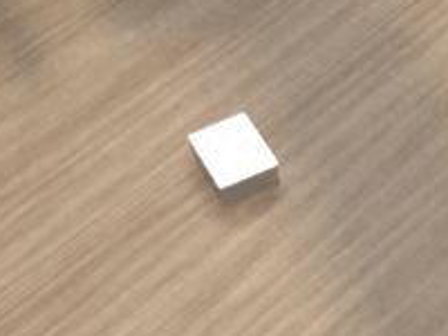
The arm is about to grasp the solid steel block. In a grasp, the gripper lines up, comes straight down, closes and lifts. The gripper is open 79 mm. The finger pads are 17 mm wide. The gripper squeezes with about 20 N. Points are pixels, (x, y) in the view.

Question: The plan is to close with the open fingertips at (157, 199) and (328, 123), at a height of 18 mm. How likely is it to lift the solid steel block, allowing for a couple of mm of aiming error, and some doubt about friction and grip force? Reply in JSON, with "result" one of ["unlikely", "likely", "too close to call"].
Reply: {"result": "unlikely"}
